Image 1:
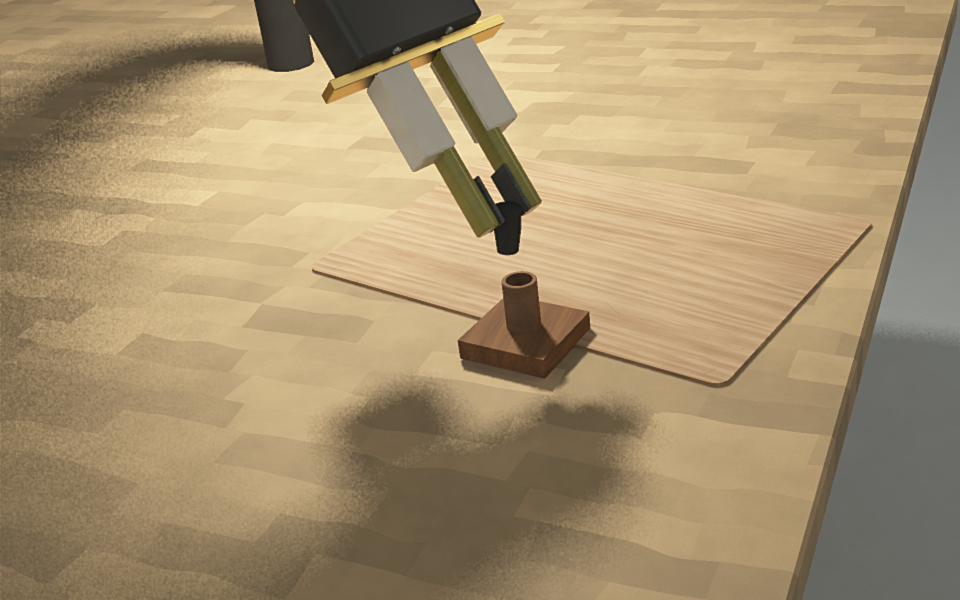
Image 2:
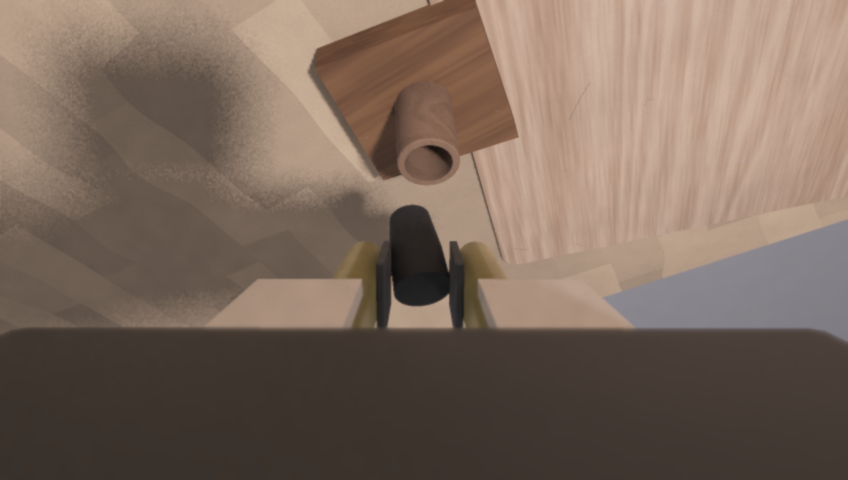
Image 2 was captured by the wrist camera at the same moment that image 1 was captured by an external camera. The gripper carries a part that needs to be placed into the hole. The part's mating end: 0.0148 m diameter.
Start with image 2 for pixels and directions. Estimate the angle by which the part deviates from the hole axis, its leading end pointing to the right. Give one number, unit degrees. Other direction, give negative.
-5.7

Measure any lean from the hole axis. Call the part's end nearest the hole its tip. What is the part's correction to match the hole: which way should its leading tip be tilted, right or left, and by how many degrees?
Right, 5.7 degrees

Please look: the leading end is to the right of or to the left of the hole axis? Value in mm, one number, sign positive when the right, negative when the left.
-6.9

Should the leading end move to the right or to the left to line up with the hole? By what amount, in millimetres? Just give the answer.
Right, 6.9 mm

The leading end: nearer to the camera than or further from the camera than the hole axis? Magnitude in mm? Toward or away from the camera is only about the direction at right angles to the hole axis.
Further, 1.6 mm

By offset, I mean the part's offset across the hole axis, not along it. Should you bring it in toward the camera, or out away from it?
In toward the camera
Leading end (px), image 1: (507, 250)
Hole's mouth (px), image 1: (519, 279)
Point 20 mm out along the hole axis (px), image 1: (515, 247)
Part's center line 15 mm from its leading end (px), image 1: (507, 225)
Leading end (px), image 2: (409, 218)
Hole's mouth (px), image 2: (428, 163)
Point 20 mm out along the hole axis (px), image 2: (432, 210)
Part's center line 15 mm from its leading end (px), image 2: (417, 258)
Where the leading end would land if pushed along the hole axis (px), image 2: (407, 169)
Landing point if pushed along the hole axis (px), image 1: (511, 285)
